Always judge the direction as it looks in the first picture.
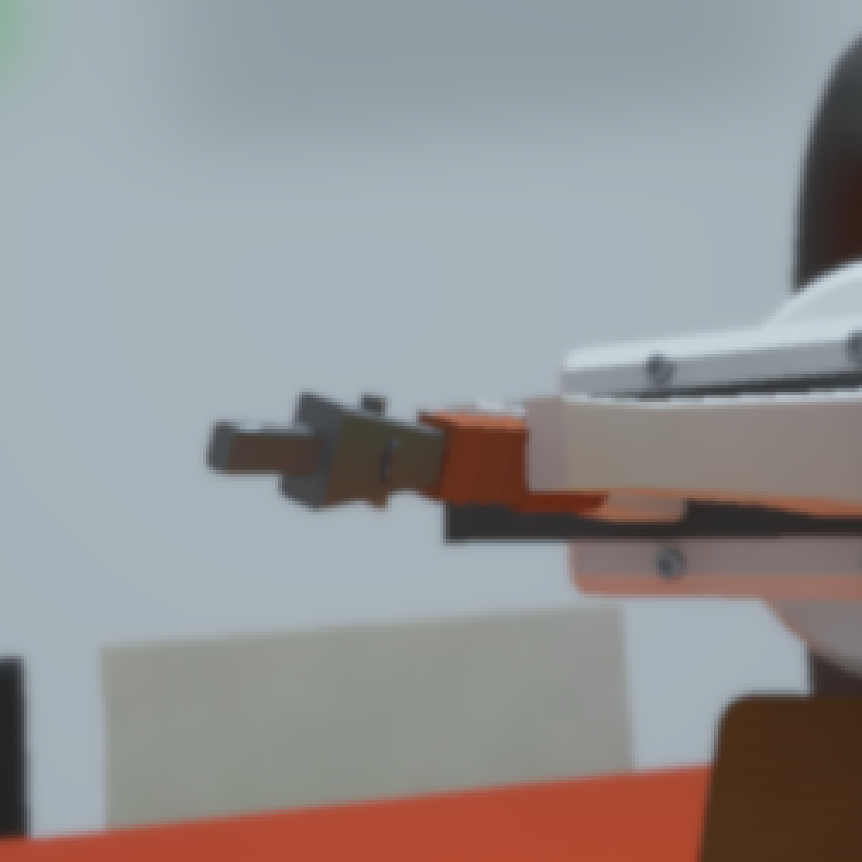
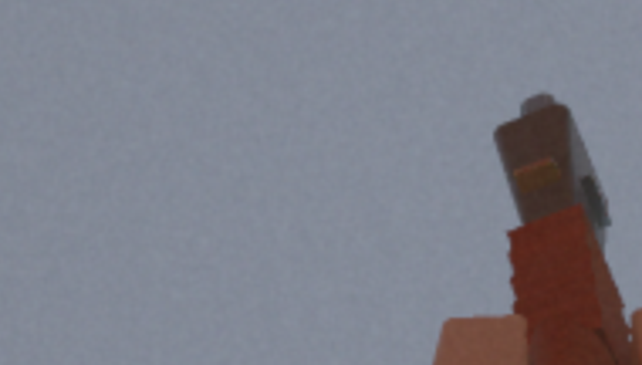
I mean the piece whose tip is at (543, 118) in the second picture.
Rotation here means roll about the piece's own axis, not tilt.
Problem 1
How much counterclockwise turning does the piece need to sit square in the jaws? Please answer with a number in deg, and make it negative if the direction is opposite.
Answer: +20
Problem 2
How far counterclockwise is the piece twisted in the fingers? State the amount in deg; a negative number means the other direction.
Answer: -20
